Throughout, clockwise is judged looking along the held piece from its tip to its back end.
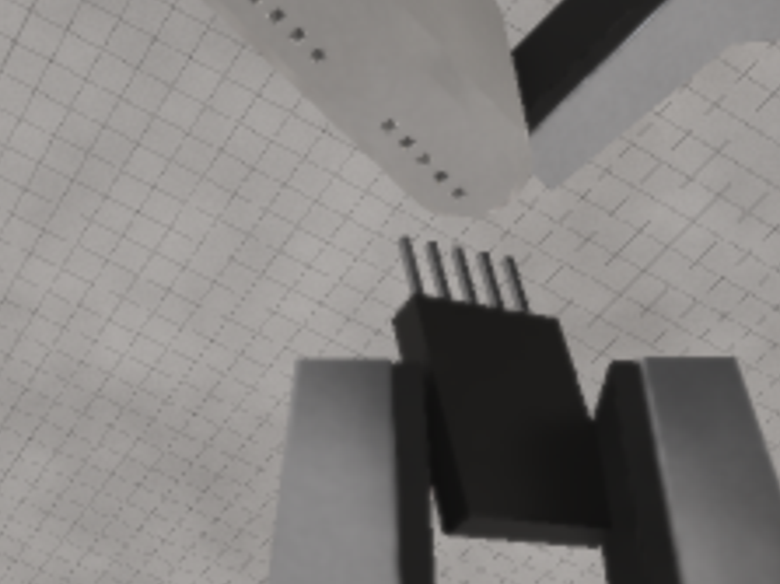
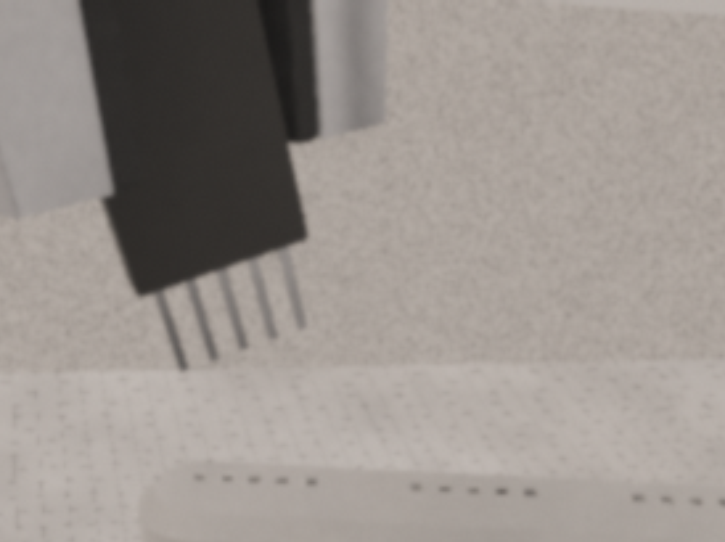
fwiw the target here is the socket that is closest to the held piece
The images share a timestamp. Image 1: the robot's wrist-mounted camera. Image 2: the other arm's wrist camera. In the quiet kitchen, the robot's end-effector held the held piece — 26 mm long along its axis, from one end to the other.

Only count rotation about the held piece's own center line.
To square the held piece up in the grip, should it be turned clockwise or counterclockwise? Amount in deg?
26° clockwise

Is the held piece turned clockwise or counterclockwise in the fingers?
counterclockwise

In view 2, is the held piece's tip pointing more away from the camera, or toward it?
away
